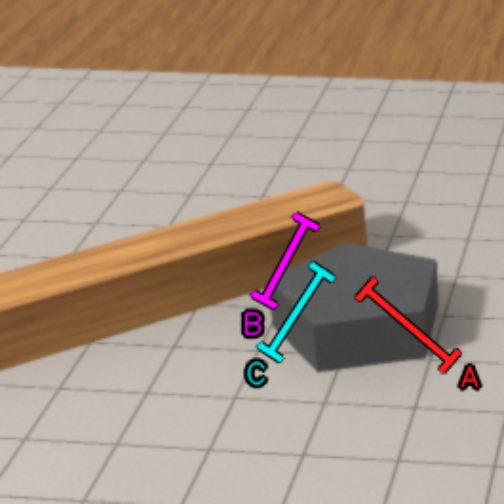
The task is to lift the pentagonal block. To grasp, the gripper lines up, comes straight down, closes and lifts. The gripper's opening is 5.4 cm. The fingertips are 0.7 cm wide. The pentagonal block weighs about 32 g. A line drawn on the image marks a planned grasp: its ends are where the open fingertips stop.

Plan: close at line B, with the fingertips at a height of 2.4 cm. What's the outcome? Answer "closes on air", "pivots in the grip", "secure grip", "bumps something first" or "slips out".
closes on air
